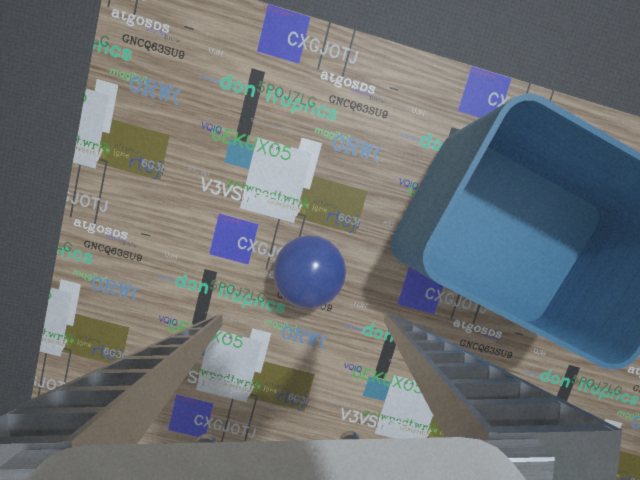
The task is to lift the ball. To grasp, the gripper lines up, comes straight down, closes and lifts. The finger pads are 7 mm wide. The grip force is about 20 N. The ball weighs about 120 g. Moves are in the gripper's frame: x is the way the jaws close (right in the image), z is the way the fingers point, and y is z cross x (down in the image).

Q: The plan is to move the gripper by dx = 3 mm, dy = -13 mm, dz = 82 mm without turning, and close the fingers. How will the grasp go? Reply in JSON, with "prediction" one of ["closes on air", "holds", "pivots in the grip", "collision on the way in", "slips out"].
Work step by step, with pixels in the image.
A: Open fingertips: [255, 272] and [365, 270]
Their height above the table: 40 mm
Way in: clear.
The fingers overlap it by 32 mm from their tips.
Width at the pads: 70 mm
Once gripped, the pads press on it about 10° from head-on.
Weight: about 120 g
Center of mass: [309, 271], 1 mm horizontally from the middle of where it's gripped
The pads can hold that.
Answer: {"prediction": "holds"}

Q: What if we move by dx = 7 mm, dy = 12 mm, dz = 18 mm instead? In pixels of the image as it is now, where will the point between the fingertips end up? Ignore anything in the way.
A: [315, 323]

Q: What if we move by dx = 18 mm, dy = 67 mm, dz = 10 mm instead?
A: [330, 400]

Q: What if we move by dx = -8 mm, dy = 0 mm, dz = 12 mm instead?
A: [293, 311]

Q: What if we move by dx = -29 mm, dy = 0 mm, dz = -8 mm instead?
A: [257, 324]

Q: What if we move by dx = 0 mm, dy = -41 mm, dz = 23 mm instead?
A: [304, 252]

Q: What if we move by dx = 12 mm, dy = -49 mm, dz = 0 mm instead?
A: [321, 245]

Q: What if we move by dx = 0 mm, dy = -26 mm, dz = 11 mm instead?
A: [303, 276]

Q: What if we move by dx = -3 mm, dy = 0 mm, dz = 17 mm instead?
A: [300, 309]
